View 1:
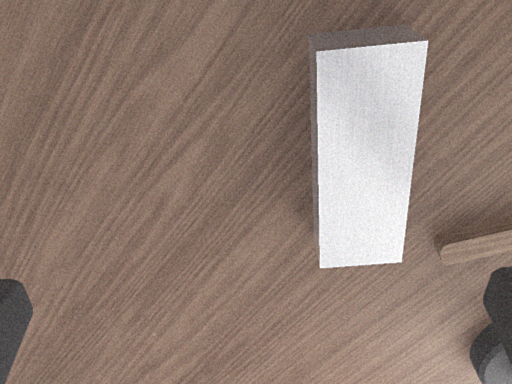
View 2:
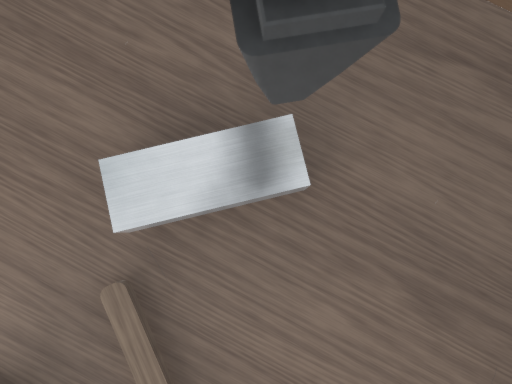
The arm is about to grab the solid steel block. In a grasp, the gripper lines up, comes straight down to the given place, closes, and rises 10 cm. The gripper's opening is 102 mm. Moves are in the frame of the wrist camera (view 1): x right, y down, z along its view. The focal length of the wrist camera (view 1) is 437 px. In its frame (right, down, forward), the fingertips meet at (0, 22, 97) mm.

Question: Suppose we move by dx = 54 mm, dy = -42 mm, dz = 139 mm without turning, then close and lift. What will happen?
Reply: It's held firmly, and lifts cleanly.
